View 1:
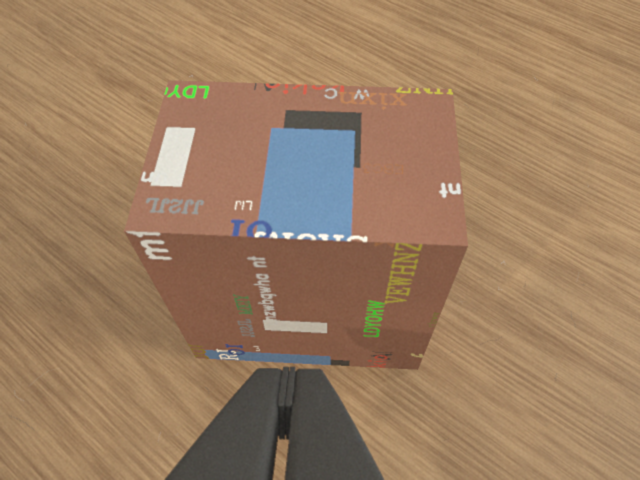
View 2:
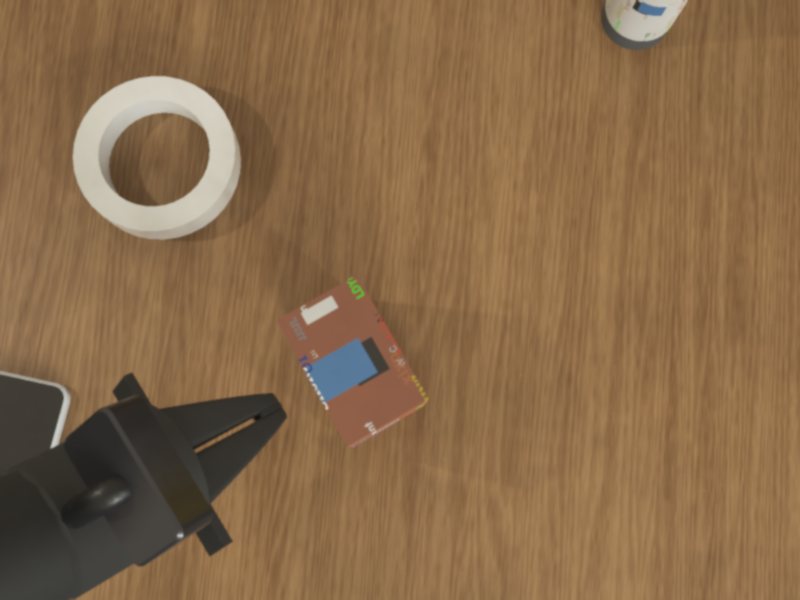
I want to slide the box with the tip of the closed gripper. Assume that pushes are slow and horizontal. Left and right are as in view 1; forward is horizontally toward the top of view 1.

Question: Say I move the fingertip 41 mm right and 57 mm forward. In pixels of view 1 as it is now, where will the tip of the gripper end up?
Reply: [422, 207]

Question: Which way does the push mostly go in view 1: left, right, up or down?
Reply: up

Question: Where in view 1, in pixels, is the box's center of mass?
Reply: [307, 241]

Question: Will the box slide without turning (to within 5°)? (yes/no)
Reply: no

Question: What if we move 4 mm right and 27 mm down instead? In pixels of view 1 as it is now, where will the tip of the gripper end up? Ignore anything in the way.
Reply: [306, 410]

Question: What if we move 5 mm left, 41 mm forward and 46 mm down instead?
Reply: [288, 314]

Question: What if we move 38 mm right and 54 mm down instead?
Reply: [406, 431]

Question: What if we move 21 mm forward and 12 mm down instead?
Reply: [294, 325]
